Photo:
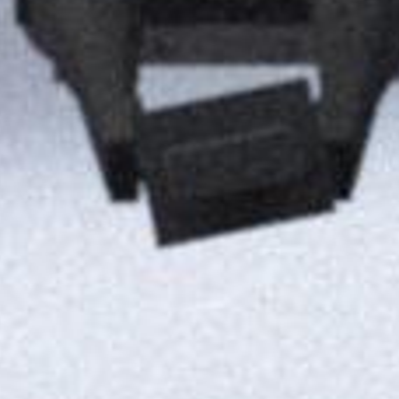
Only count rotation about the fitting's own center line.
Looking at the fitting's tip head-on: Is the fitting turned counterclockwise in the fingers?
yes
